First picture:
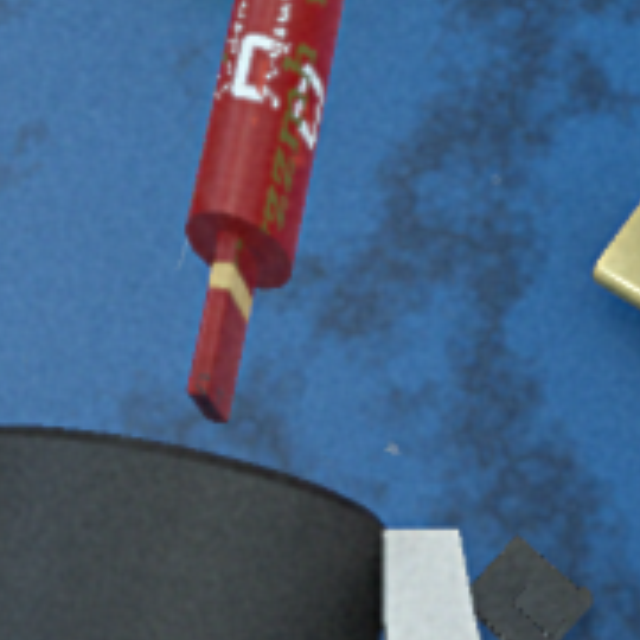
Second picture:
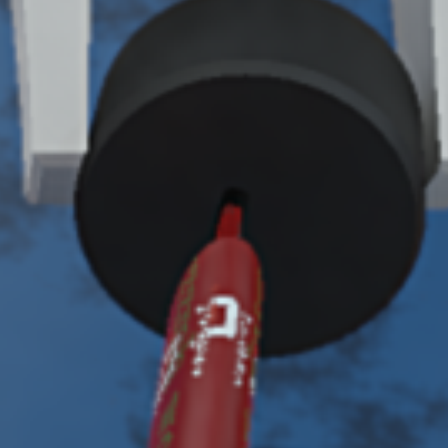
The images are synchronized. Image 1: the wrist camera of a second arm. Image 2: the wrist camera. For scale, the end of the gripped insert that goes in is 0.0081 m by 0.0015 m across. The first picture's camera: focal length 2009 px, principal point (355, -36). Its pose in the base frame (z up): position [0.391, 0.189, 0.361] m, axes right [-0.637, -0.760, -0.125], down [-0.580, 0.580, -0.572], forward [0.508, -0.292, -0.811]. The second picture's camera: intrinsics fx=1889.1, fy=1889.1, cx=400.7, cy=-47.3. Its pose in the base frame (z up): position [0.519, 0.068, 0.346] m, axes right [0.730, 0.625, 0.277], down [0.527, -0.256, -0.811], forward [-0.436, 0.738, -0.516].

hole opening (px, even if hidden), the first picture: (192, 498)
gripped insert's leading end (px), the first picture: (207, 408)
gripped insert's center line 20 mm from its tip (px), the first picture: (263, 134)
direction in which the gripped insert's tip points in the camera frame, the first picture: [-0.17, 0.88, -0.44]
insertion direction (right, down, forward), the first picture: [-0.17, 0.88, -0.44]
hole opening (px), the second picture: (226, 229)
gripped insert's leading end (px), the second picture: (223, 242)
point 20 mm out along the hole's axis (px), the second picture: (209, 366)
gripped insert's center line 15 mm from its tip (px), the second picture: (210, 347)
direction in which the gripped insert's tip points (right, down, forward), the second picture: [-0.01, -0.42, 0.91]
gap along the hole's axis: 5.6 mm
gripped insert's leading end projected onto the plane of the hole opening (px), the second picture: (228, 207)
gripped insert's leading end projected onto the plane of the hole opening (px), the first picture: (190, 491)
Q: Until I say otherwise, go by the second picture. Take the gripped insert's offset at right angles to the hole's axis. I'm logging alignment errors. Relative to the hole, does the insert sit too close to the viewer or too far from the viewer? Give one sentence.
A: It sits too close to the viewer.
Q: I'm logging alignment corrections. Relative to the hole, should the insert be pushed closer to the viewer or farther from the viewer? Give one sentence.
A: It should be pushed farther from the viewer.
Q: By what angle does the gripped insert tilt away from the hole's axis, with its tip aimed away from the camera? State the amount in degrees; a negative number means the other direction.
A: 0.0
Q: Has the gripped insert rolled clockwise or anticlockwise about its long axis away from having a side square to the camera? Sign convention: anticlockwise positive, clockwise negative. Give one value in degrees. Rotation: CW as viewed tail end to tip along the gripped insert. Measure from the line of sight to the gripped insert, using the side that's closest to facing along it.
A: -6.2
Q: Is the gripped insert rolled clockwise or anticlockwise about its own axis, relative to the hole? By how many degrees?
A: anticlockwise, 0.8 degrees
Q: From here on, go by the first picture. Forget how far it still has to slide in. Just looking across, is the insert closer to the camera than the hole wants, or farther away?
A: closer
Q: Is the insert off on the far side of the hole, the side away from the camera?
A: No
